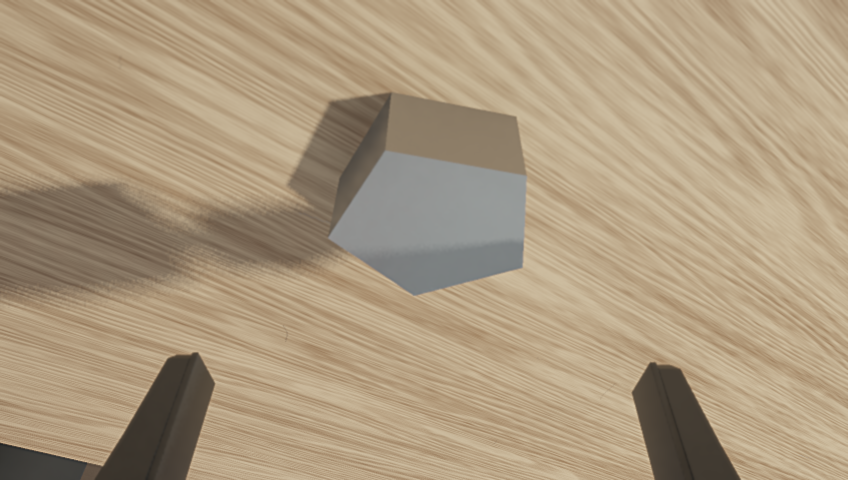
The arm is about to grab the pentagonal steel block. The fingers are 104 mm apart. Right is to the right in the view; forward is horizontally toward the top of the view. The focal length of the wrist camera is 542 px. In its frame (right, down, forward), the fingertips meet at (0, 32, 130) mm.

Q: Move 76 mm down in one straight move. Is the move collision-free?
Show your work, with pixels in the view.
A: Path of the gripper's tip: (423, 372) to (427, 169)
Height above the table: 70 mm to -6 mm
After 70 mm, a finger hits the table at (591, 167).
Answer: No
